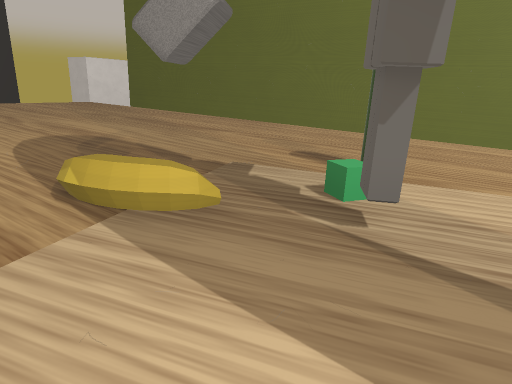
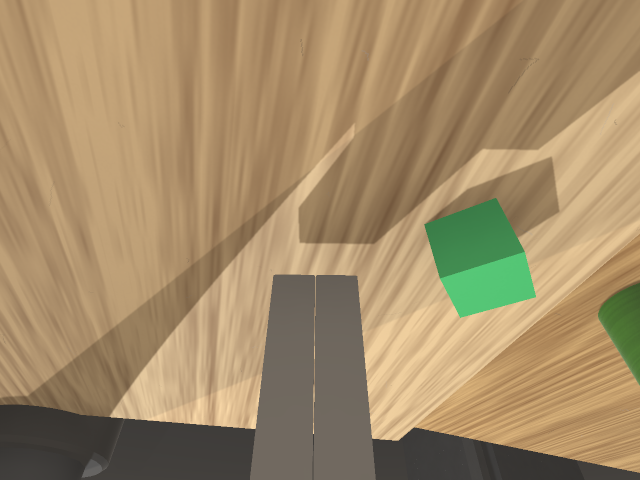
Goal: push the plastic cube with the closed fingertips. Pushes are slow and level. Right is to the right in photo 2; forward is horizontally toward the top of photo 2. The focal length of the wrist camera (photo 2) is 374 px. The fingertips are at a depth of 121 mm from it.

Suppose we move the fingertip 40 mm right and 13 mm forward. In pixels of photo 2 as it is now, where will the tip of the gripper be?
(449, 261)

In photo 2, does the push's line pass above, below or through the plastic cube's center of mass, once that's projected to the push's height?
Above it

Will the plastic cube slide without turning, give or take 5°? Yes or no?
No

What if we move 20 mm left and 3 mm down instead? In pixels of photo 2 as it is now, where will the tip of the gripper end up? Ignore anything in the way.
(253, 279)

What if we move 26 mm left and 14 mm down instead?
(240, 256)
